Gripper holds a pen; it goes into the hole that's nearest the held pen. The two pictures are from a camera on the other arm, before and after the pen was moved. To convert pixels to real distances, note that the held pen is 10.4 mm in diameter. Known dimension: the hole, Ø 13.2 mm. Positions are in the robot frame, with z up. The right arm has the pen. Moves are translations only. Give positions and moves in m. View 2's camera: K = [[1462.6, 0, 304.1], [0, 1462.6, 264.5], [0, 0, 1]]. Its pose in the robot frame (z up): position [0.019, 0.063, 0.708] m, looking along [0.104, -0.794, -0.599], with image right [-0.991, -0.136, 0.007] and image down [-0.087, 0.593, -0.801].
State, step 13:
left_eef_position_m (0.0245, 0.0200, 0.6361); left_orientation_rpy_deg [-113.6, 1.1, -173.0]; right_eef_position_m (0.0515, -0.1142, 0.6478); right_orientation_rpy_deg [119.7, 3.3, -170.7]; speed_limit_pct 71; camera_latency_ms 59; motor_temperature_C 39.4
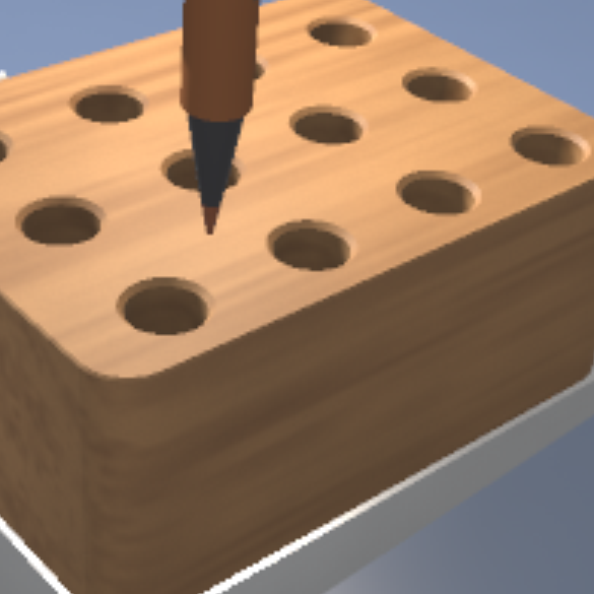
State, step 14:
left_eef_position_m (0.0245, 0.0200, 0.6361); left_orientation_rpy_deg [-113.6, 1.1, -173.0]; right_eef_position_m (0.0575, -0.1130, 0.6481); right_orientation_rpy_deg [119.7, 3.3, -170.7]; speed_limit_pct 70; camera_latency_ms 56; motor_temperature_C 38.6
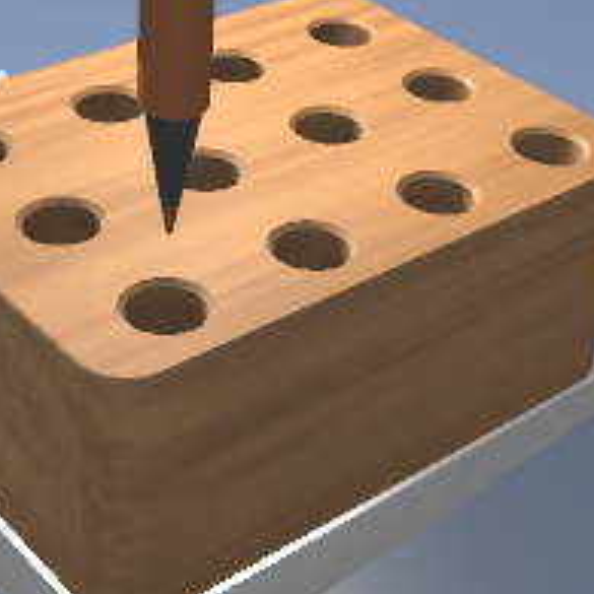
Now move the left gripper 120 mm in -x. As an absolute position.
(-0.0955, 0.0200, 0.6361)
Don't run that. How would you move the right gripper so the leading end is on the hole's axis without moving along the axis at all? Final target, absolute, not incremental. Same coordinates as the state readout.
(0.0576, -0.1119, 0.6482)
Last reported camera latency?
56 ms
